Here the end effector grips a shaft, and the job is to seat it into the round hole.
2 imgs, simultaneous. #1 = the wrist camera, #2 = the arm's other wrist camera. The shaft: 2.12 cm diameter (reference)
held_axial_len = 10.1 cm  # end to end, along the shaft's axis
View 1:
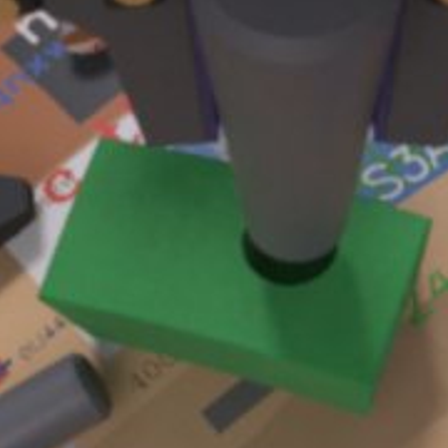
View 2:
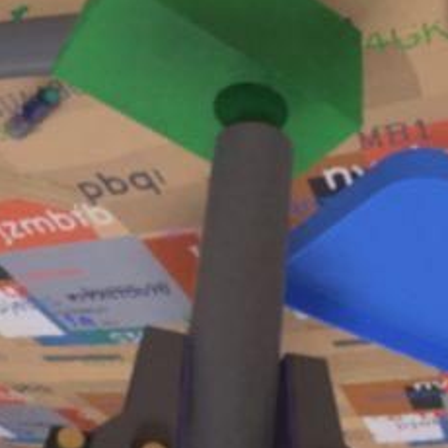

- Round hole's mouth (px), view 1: [290, 241]
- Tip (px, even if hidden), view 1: [296, 216]
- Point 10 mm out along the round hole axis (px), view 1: [286, 226]
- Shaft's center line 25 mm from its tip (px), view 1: [296, 181]
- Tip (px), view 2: [254, 141]
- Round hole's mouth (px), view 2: [250, 110]
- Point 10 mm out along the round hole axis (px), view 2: [246, 136]
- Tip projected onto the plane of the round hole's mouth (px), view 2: [259, 109]
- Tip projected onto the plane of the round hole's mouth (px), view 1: [299, 235]
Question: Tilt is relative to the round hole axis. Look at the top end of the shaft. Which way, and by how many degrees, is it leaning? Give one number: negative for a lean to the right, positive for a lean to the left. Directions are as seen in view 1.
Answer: -3°
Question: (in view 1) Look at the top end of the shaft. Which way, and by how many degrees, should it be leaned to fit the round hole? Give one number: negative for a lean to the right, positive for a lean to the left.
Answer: +3°
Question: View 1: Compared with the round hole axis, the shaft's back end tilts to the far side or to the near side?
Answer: Near side
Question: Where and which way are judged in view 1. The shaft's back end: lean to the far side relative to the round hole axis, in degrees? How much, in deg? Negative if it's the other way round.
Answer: -6
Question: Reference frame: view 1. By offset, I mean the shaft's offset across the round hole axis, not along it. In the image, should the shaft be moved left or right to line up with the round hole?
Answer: Left
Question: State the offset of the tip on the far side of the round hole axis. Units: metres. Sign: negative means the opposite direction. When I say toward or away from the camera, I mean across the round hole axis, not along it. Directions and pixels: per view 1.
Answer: 0.001
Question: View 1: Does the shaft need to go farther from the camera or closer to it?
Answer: Closer to the camera, by 1 mm.
